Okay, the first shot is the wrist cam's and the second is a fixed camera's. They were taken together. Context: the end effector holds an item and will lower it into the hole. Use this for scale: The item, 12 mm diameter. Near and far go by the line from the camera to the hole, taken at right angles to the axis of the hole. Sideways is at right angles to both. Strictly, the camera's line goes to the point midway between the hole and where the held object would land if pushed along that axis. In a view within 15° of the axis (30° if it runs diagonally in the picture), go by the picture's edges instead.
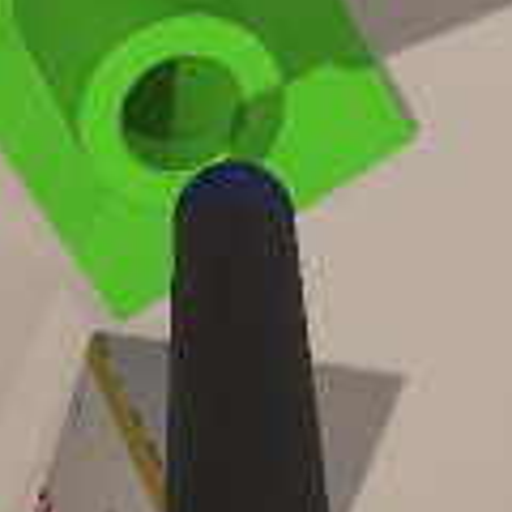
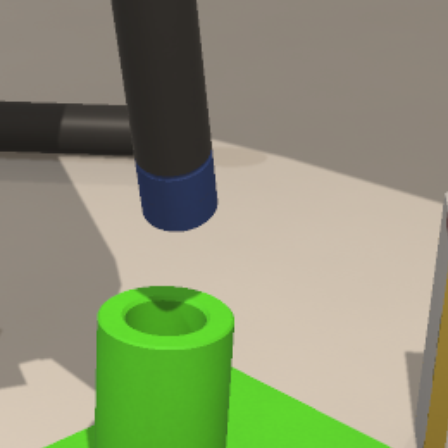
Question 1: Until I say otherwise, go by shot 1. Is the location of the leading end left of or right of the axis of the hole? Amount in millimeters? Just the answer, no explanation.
left, 0.9 mm

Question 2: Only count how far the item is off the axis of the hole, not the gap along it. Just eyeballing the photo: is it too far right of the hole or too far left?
It's too far left.

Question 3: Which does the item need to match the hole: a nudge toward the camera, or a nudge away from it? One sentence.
It needs a nudge toward the camera.

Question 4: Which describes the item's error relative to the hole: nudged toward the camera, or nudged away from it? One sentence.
It's nudged away from the camera.

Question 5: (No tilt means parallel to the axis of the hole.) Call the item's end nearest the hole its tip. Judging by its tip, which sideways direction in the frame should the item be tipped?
Left

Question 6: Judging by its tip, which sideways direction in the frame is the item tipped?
Right

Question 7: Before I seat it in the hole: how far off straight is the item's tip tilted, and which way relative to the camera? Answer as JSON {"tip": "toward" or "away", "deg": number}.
{"tip": "away", "deg": 19}
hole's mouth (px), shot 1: (184, 117)
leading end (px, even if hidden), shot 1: (233, 216)
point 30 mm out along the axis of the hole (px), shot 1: (270, 259)
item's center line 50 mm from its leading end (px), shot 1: (241, 399)
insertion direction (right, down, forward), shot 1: [-0.29, -0.60, 0.74]
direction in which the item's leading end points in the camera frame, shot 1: [-0.01, -0.44, 0.90]
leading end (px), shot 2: (180, 209)
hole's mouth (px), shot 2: (165, 315)
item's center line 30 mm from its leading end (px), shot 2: (161, 58)
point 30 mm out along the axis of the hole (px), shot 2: (173, 142)
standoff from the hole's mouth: 18.6 mm
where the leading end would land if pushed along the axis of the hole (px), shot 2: (175, 314)
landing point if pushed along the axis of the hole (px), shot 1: (182, 130)
